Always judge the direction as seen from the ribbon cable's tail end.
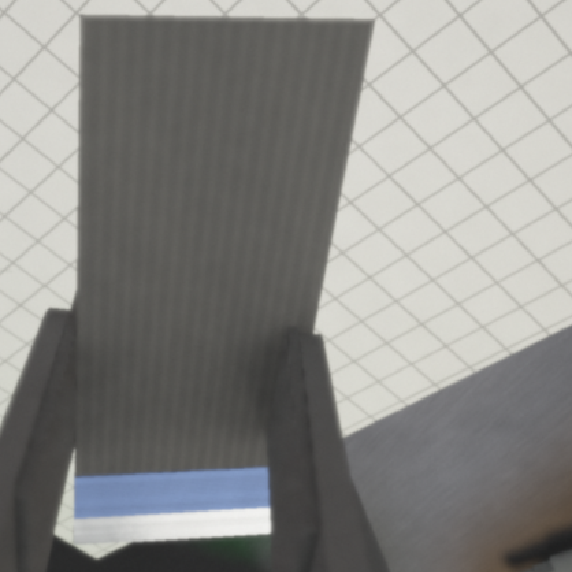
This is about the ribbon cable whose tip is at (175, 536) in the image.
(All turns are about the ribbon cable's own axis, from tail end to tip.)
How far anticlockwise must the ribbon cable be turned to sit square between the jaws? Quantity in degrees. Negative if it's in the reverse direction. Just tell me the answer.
-12.6
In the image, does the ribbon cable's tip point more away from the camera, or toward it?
Away
